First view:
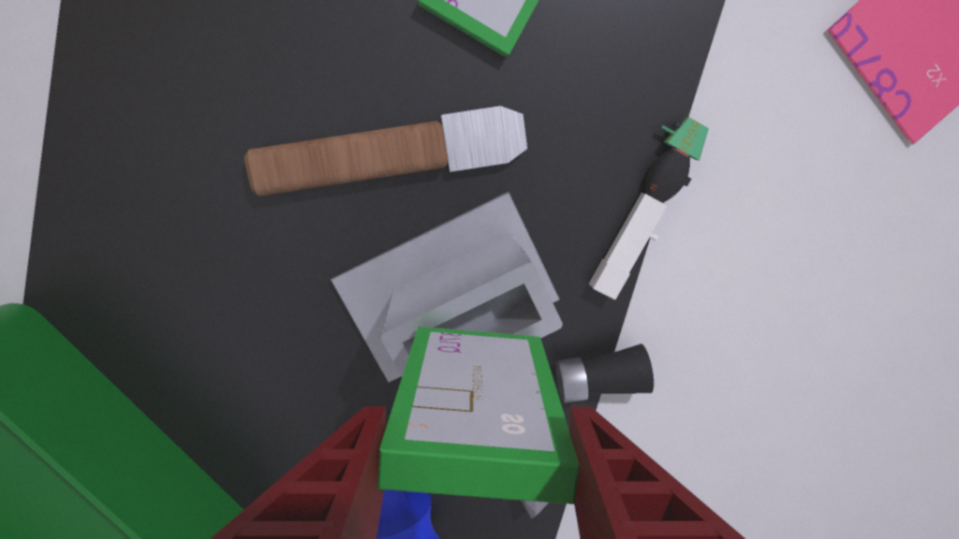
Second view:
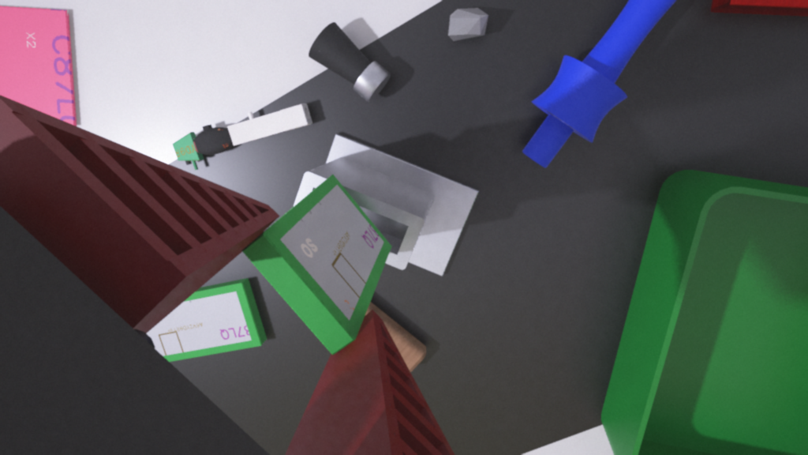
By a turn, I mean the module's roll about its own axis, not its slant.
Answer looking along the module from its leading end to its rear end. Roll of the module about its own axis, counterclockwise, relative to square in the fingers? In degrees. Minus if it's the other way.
5
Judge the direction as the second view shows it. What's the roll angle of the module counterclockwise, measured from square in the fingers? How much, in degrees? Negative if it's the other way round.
-5
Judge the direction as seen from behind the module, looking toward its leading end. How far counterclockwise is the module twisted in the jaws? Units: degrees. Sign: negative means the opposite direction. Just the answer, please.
-5
